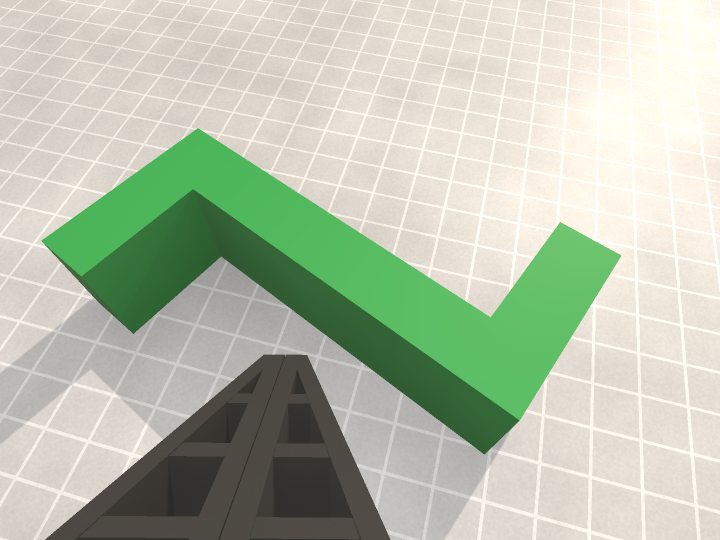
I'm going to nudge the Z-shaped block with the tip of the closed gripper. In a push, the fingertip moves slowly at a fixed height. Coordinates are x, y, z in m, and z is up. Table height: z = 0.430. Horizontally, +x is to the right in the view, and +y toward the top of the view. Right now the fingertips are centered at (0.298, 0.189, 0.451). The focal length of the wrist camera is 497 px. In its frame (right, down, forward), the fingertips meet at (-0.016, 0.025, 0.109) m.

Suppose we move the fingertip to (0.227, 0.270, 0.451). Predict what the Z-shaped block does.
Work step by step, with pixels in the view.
The push goes from (286, 384) to (74, 125).
In the view, it goes mostly up.
The center of mass is at (332, 281). Projected to the push's height, it's at (331, 269).
The push's line passes left of the center of mass.
Pushing up, left of the center of mass, turns it clockwise.
Answer: It slides, and turns clockwise by about 20° (seen from above).

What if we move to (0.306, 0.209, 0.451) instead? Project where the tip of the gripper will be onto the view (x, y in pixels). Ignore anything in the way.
(325, 301)

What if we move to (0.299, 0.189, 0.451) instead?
(290, 384)

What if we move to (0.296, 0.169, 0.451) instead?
(269, 480)

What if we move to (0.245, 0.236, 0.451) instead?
(101, 212)

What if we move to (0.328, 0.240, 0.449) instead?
(409, 210)
